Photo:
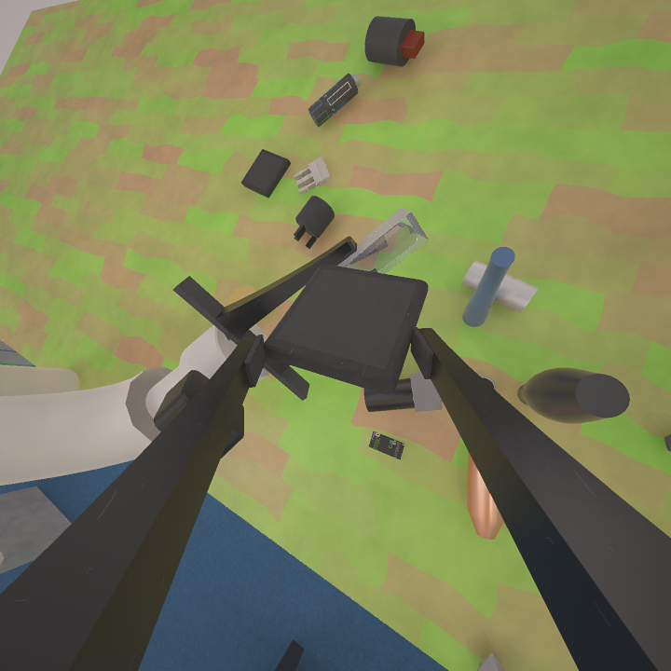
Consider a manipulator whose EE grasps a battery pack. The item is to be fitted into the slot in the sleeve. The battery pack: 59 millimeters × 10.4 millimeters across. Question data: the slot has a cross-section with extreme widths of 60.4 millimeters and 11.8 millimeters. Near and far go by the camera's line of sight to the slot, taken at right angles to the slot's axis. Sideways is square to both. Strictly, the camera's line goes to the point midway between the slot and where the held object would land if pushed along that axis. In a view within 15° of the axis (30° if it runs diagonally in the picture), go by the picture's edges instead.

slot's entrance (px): [370, 265]
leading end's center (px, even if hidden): [370, 278]
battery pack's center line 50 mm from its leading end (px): [332, 350]
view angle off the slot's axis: 17°
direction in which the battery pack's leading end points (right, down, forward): [0.39, -0.72, 0.57]
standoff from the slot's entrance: 19.2 mm
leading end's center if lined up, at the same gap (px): [376, 275]
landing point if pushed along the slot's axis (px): [365, 268]
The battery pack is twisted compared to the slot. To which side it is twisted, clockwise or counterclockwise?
Clockwise
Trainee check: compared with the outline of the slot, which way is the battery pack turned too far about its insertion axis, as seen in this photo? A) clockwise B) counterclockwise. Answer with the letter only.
A
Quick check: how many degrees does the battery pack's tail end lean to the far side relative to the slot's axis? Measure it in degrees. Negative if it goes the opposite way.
6
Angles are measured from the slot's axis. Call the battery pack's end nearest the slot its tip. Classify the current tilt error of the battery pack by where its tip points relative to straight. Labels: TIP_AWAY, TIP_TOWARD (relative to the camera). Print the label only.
TIP_TOWARD
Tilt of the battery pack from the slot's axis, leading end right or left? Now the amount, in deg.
right, 34°
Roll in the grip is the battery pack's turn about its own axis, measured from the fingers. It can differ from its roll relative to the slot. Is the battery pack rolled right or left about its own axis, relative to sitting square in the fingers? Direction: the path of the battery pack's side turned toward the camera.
left
